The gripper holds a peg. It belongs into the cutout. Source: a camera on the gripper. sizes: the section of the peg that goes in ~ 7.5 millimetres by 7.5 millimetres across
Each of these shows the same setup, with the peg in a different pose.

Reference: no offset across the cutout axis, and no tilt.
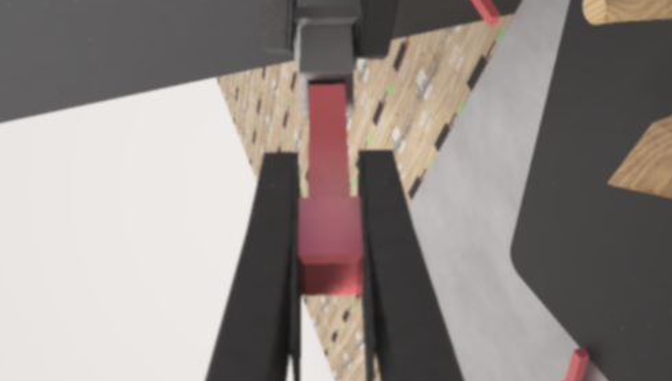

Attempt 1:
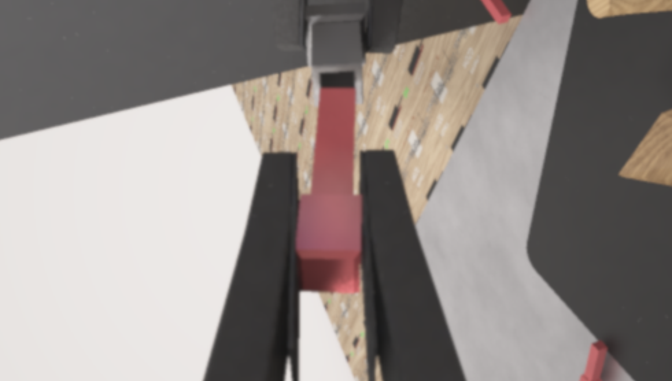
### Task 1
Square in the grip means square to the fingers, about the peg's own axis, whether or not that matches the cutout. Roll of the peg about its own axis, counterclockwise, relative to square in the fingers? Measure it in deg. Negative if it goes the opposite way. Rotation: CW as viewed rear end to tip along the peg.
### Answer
0
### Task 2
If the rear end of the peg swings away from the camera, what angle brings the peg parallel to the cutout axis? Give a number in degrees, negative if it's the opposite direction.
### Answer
+2
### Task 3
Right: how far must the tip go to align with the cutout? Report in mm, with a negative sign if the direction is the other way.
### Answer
+0.1
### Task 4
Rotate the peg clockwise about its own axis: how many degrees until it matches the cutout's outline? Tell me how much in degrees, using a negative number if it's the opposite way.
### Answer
-2
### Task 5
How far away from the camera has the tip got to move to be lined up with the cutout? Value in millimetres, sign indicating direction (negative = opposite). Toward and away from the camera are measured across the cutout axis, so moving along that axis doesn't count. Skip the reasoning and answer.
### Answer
+3.5
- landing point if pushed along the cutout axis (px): (336, 73)

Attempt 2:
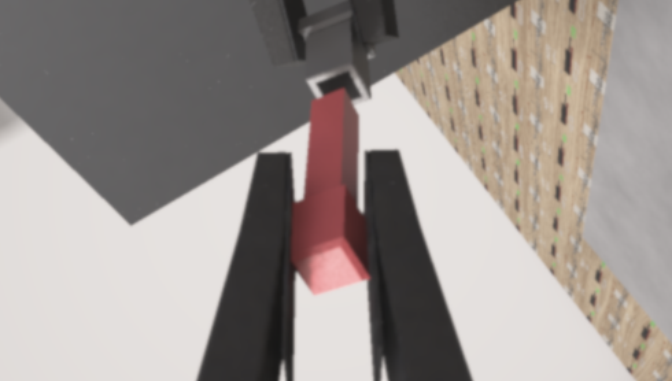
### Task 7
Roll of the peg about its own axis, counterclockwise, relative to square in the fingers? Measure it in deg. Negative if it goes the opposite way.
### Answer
+25
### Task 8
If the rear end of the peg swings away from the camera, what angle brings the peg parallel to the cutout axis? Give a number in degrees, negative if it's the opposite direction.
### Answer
+5
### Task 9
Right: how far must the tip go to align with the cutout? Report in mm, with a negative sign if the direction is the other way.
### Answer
+0.9
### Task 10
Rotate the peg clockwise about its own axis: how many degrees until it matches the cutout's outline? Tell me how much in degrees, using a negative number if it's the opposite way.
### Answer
+2
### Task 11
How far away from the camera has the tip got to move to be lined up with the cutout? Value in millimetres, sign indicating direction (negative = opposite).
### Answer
+3.0
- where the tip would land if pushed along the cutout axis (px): (334, 79)

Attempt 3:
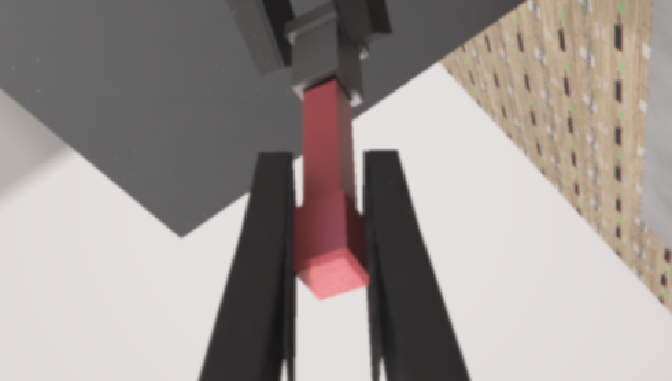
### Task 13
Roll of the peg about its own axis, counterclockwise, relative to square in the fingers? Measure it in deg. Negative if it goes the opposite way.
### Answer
+26
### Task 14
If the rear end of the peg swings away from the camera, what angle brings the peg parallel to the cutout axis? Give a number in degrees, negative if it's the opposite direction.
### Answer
0
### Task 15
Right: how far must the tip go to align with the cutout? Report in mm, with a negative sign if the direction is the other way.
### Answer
+0.1
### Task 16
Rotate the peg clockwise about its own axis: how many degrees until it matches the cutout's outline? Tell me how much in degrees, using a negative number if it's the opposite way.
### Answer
-3
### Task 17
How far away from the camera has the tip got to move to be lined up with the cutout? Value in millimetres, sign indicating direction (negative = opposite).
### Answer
+0.1
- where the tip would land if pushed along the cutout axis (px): (327, 94)

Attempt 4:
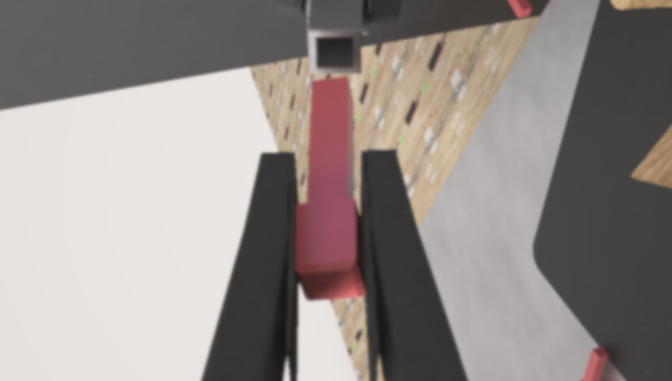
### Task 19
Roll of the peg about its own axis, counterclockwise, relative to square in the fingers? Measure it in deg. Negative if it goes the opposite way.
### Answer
+10
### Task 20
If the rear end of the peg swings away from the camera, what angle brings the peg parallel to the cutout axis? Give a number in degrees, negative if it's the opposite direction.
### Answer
-4
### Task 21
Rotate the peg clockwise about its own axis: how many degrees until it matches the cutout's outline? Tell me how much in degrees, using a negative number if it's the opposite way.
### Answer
+9
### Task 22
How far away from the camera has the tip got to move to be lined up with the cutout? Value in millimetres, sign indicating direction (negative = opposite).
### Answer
-3.6
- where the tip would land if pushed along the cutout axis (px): (334, 67)

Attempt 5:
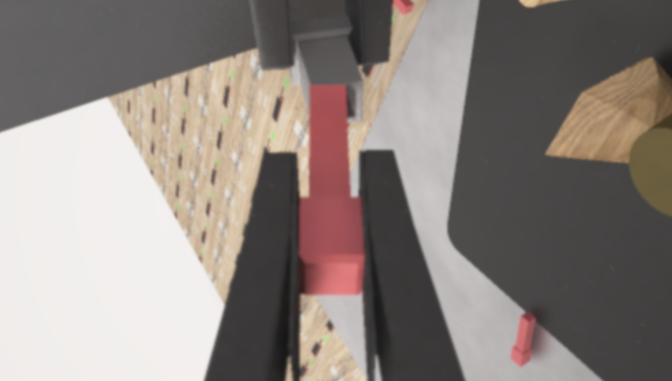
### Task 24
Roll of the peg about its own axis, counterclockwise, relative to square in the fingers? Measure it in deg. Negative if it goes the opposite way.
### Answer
-2
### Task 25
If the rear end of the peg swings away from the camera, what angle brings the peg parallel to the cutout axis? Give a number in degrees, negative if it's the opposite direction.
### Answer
+3
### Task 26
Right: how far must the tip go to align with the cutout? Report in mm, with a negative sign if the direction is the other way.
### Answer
+1.7
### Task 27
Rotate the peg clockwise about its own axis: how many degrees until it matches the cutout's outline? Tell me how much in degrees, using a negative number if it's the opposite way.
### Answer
-2
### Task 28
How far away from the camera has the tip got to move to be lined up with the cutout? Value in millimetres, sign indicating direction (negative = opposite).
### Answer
+4.6
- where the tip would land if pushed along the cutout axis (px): (325, 92)

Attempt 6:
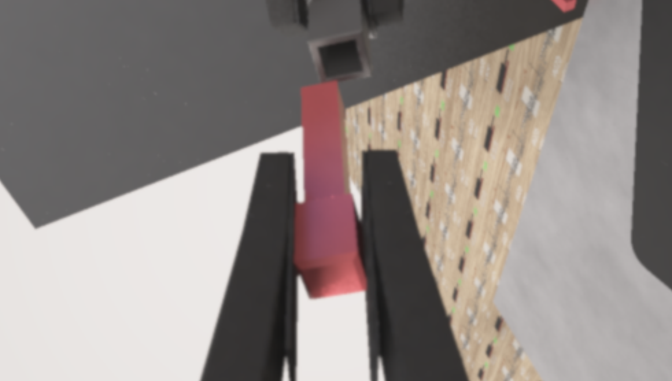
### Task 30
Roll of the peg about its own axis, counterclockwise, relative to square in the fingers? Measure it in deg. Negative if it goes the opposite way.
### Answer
+12
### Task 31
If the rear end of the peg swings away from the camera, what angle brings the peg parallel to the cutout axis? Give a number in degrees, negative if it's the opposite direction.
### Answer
-4
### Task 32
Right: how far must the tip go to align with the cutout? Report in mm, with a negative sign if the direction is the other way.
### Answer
+3.8
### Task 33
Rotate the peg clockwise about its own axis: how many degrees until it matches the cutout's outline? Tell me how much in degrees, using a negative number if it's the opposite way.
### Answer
-1
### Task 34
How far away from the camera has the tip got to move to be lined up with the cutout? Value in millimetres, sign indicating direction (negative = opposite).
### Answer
-7.0
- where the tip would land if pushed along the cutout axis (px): (322, 88)

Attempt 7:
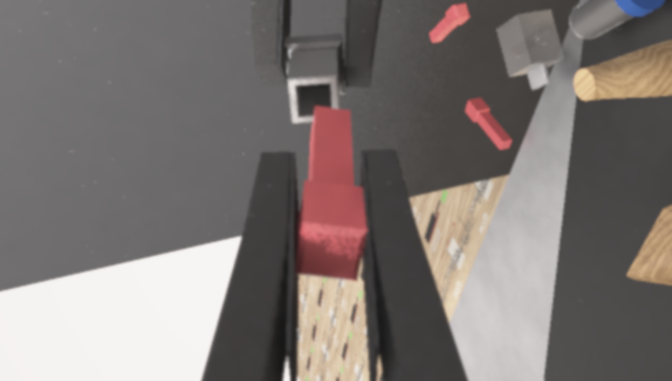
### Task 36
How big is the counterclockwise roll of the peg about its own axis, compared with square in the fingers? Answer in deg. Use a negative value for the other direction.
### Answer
-9
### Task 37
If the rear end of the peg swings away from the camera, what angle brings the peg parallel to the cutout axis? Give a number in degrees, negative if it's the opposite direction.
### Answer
0
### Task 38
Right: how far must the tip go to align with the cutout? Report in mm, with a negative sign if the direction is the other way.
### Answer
-3.6
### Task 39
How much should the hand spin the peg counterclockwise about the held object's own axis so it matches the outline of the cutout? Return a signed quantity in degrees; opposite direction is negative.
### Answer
+12
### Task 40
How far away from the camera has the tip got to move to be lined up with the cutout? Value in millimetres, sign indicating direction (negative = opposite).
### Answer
+0.1
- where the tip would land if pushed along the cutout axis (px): (330, 100)
